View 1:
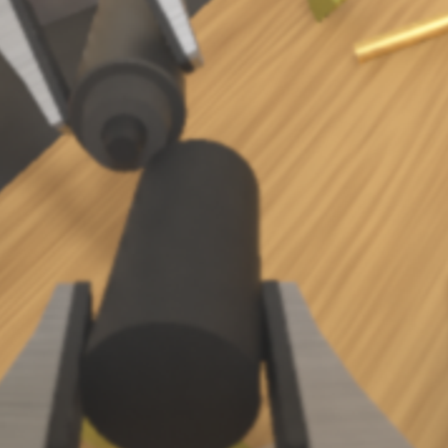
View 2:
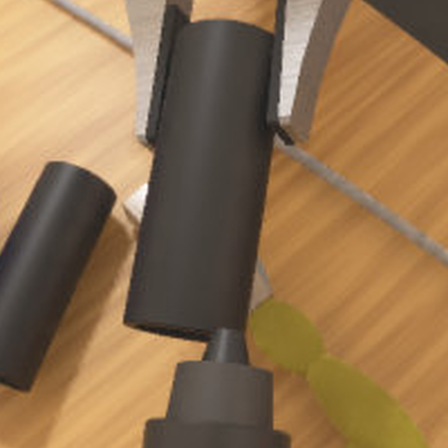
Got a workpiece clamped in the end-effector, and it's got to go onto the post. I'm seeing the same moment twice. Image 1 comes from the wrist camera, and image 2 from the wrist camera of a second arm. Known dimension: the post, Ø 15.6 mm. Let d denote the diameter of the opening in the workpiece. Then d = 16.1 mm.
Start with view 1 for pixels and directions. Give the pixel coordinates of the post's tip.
(122, 149)

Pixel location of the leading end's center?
(198, 195)

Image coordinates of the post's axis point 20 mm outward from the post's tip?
(114, 211)

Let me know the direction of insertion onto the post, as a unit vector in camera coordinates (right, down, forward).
[0.01, -0.28, 0.96]

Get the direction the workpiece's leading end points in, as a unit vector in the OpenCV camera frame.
[0.10, -0.23, 0.97]

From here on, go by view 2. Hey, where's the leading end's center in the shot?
(183, 334)

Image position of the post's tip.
(228, 332)

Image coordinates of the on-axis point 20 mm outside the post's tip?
(241, 204)

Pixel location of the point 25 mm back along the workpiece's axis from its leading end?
(207, 188)

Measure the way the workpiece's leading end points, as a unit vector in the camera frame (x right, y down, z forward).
[-0.16, 0.96, -0.23]

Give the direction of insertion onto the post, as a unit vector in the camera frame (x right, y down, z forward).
[-0.11, 0.94, -0.32]

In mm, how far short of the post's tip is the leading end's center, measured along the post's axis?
1 mm

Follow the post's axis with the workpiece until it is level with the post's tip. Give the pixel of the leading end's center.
(182, 341)

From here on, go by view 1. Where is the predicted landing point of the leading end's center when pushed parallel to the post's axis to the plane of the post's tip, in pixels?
(197, 191)

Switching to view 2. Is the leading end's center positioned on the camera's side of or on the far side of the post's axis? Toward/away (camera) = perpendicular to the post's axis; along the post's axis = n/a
far side

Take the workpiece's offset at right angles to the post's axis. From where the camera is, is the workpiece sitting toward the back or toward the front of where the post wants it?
back

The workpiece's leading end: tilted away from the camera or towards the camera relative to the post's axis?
away

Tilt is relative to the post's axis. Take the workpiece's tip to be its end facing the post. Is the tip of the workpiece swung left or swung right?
It's swung left.

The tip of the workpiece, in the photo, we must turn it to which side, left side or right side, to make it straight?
right
